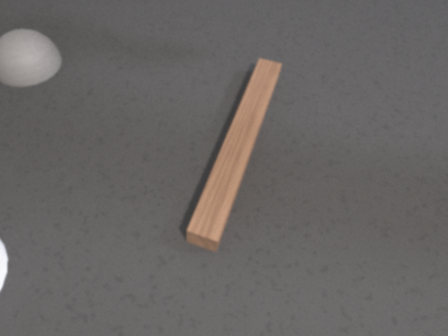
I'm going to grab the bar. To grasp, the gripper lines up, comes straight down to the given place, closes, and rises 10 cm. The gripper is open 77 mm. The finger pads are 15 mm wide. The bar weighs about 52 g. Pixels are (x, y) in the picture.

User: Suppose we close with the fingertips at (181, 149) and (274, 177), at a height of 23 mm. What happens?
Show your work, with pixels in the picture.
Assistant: Way in: clear.
Between the pads: nothing. They close 6 mm short of it.
Answer: The fingers miss it, and close on air.
